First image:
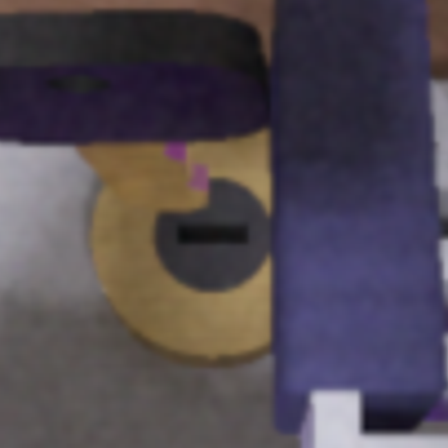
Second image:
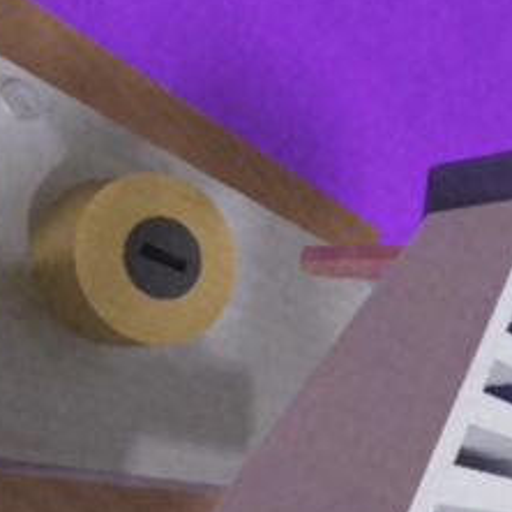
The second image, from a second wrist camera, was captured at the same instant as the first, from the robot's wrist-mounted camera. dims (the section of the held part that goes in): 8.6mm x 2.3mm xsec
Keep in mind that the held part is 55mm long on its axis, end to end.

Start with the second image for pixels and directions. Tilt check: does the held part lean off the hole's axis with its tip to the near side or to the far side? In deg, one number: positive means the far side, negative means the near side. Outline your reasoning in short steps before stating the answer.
Tip at (309, 264)
10 mm back along its center line: (359, 263)
If it were straight, that would be at (364, 259)
The difference has a component of 5.3 px to the near side
At about 4.59 px/mm, that's 5.3 / 4.59 = 1.2 mm
Its back end leans asin(1.2 / 10) = 7° that way, so its tip points to the far side
Final answer: 7
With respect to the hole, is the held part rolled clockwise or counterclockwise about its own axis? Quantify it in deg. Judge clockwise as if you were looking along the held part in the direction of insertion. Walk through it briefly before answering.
Across its tip, its midline runs from (307, 271) to (311, 257)
Matched to the hole, that would run from (307, 271) to (311, 257)
So it's rolled about 0°
Final answer: 0°
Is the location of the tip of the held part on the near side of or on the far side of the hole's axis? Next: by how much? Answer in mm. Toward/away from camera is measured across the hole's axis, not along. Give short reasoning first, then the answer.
The second image: tip at (309, 264), hole at (164, 258)
The first image: tip at (175, 199), hole at (212, 234)
Let g be the gap along the axis, d the offset away from the second image's camera, and s the offset downward in the second image
s ≈ 3.3 mm
In the second image it looks 18.1 mm out along the axis: 0.63 g + 0.78 d - 0.01 s = 18.1
In the first image it looks -3.5 mm across the axis (right is positive): 0.91 d + 0.42 s = -3.5
Solving: g = 35.4 mm, d = -5.4 mm
Final answer: Near side, 5.4 mm
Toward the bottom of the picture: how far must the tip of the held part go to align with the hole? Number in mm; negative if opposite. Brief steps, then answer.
Tip at (309, 264), hole at (164, 258)
Gap along the axis ≈ 35.4 mm
Pushed straight in, it lands at (137, 280)
Its miss has a component of 19.8 px toward the bottom of the picture
Scale that way ≈ 5.95 px/mm
Offset = 19.8 / 5.95 = 3.3 mm
Final answer: -3.3
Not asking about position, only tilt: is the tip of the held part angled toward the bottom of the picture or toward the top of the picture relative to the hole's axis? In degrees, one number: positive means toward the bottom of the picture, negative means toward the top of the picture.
-3
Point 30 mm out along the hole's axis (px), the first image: (210, 162)
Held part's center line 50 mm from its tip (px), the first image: (81, 61)
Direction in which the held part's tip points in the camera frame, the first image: [0.08, 0.23, 0.97]
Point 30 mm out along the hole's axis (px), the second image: (304, 243)
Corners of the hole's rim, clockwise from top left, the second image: (143, 241), (188, 261), (184, 274), (138, 255)
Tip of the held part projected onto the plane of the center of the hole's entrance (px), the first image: (185, 277)
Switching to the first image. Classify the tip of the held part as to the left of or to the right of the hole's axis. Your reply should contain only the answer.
Left
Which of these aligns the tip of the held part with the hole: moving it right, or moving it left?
Right
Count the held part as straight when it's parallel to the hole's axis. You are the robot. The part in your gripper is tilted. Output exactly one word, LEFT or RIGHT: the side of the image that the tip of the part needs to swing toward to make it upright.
LEFT
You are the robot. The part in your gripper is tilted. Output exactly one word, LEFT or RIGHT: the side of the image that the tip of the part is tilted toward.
RIGHT
